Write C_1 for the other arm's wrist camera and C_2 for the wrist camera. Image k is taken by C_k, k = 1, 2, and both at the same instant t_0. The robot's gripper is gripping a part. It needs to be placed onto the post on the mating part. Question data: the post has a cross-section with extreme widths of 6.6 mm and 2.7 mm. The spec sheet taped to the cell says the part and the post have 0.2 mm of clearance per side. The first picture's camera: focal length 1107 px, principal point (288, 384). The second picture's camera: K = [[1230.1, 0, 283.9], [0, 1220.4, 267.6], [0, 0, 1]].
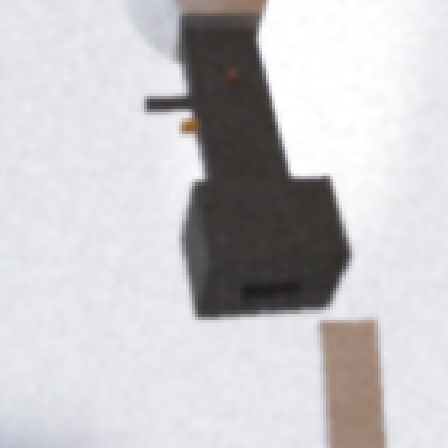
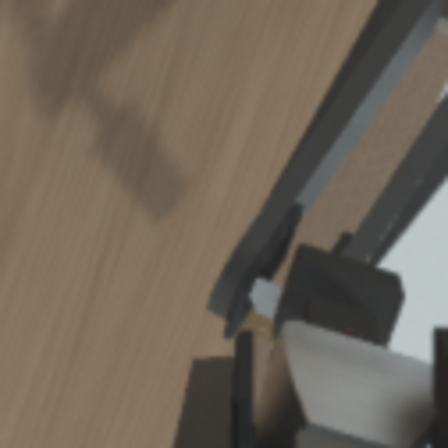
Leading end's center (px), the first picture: (272, 289)
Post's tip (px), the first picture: (346, 321)
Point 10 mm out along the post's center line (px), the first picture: (340, 235)
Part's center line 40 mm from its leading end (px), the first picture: (211, 10)
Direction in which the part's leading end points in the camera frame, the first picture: [0.19, 0.89, -0.40]
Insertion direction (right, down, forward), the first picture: [0.07, 0.99, -0.12]
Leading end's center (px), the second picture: (337, 295)
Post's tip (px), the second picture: (274, 294)
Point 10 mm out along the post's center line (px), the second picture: (274, 290)
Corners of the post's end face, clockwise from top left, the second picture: (257, 277), (298, 294), (291, 310), (250, 294)
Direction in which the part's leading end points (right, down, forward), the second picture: [0.03, -0.25, 0.97]
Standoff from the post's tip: 3.3 mm
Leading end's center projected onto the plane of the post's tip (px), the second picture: (336, 296)
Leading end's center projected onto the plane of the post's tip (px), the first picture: (274, 319)
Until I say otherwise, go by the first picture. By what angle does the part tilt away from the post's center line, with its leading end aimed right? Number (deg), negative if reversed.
8
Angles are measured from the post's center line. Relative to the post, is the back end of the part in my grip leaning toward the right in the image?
No
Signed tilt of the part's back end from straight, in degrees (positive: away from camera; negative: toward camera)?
+17°
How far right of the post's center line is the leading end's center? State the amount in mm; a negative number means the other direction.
-7.9
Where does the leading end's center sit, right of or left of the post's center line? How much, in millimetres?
Left, 7.9 mm
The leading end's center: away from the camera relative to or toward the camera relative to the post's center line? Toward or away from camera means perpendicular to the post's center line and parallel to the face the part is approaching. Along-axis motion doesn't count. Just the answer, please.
Toward
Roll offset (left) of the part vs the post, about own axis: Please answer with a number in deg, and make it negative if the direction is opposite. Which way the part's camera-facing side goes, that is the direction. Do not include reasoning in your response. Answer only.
-4
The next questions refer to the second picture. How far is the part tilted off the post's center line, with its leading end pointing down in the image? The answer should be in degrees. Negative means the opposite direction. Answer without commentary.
-19
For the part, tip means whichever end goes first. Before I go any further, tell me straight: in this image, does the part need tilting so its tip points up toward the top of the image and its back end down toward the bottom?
No
